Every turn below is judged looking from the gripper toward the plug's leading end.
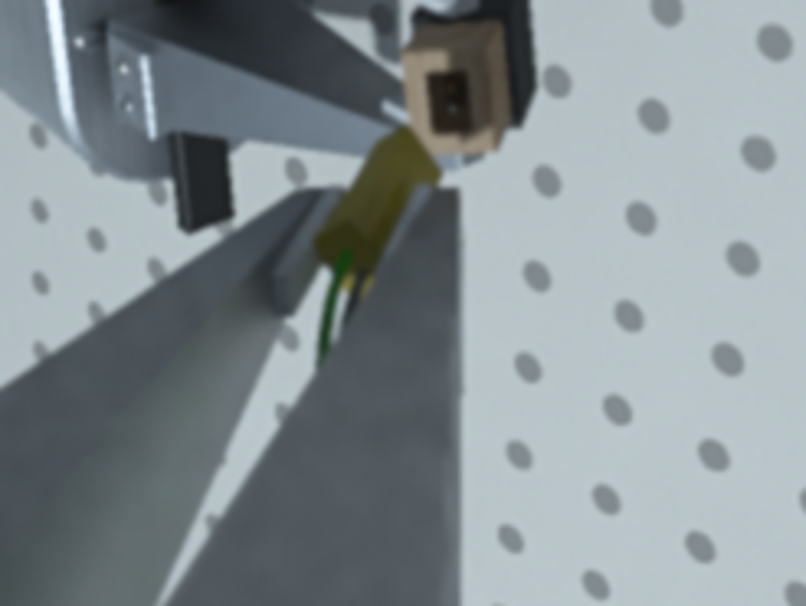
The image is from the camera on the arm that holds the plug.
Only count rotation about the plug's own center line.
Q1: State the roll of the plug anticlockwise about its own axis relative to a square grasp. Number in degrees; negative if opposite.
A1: +32
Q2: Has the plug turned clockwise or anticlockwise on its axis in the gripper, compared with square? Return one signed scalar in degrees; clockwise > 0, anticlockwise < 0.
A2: -32
